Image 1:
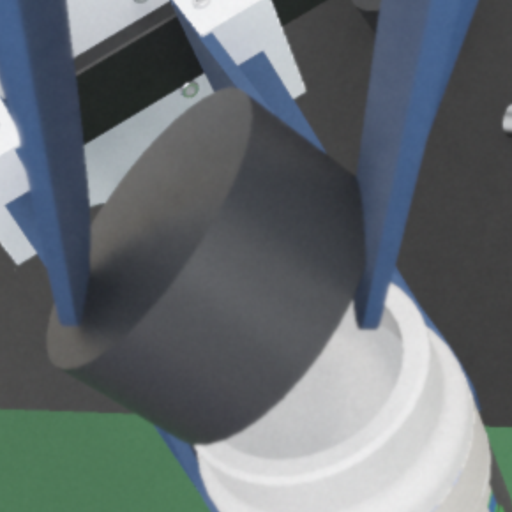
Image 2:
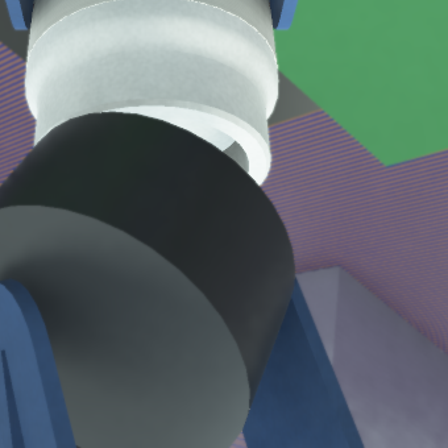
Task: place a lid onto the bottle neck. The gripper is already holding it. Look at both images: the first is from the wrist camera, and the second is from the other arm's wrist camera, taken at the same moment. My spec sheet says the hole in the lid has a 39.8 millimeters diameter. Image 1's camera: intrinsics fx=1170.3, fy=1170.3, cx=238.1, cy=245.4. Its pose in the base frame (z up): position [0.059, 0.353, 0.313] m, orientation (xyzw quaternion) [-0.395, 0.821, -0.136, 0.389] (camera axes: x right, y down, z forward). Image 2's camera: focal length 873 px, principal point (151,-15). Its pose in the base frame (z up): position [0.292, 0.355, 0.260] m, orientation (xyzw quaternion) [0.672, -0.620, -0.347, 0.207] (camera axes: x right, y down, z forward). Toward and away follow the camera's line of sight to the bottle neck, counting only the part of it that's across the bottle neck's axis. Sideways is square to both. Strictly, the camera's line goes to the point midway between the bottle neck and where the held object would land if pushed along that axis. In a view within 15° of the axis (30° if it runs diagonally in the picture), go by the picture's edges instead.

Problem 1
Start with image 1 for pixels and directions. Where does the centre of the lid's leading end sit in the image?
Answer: (264,305)
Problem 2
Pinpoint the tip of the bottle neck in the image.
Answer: (298,365)
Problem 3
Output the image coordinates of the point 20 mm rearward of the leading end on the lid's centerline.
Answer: (150,228)
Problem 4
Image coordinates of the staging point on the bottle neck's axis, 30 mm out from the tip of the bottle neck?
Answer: (224,230)
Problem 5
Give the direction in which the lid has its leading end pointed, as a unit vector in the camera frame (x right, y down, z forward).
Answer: [0.76, 0.53, 0.37]
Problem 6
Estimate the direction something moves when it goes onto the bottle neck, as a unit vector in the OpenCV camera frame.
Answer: [0.35, 0.64, 0.69]
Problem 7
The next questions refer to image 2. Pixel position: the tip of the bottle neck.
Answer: (151,170)
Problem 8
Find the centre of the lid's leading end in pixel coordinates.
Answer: (151,235)
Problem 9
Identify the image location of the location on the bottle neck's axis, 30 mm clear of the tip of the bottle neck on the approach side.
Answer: (151,365)
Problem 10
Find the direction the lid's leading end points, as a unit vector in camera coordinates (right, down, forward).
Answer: [0.39, -0.42, 0.82]
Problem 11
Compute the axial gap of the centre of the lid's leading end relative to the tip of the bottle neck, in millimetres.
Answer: 12.2 mm
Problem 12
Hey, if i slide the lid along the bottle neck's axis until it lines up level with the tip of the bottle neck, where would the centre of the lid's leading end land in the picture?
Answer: (151,163)
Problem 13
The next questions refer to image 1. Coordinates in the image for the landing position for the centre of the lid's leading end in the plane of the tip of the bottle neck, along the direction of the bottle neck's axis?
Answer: (292,355)
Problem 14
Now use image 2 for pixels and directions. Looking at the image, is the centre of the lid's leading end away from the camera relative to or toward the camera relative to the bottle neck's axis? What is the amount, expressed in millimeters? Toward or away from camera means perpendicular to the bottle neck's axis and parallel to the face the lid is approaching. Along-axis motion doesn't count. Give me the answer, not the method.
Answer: Toward, 2.1 mm
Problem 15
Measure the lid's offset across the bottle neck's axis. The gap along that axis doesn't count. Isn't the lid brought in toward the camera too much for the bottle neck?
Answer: Yes
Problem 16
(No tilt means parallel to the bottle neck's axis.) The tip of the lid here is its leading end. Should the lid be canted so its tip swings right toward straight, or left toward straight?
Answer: Left
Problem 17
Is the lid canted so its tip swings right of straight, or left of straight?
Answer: Right
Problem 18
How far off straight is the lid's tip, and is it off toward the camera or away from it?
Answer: 20.7°, away from the camera
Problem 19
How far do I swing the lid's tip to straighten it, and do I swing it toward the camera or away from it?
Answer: 20.7°, toward the camera
